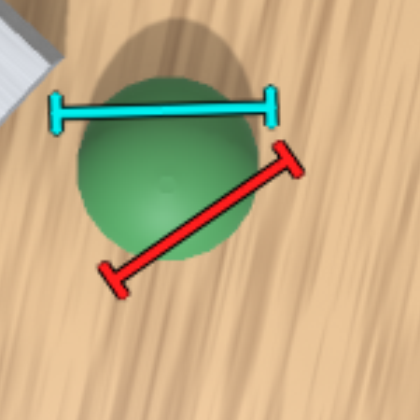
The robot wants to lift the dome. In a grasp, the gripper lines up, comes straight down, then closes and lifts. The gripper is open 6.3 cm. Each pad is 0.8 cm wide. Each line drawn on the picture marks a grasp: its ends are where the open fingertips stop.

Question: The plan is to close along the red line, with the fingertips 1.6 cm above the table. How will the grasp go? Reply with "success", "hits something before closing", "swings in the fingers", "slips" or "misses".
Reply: slips
